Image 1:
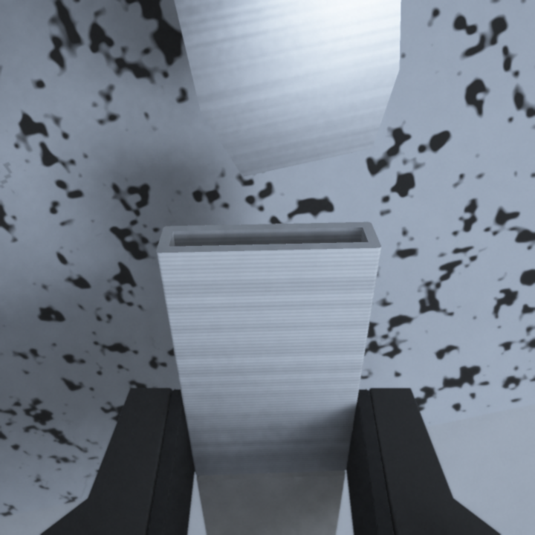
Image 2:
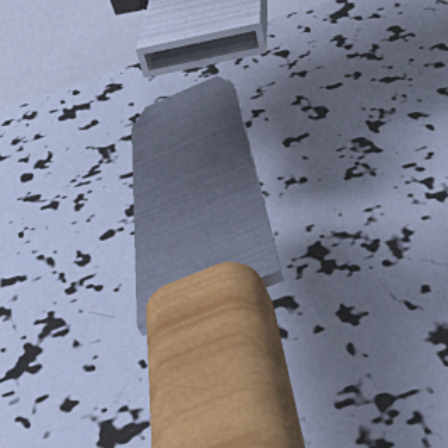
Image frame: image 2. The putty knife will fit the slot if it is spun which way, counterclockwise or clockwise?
clockwise
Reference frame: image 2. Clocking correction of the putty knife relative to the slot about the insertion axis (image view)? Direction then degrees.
CW 9 deg
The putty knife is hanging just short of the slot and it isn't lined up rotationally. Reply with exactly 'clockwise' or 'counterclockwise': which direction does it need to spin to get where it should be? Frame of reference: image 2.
clockwise
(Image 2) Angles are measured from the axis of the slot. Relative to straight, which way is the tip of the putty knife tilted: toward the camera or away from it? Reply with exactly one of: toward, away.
away
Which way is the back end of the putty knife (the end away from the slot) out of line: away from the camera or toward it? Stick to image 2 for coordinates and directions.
Toward it
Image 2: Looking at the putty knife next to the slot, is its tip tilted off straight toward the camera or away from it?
Its tip is tilted off away from the camera.
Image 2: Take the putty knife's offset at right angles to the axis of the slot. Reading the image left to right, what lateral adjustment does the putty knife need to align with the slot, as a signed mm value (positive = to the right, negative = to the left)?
+2.4 mm
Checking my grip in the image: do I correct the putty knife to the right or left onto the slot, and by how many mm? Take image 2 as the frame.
Right, 2.4 mm
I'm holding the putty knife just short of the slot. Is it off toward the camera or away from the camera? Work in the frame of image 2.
It's off away from the camera.
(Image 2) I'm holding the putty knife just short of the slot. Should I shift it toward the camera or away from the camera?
I should shift it toward the camera.
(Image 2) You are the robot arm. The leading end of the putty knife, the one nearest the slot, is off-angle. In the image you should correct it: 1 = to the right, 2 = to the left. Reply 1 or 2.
1
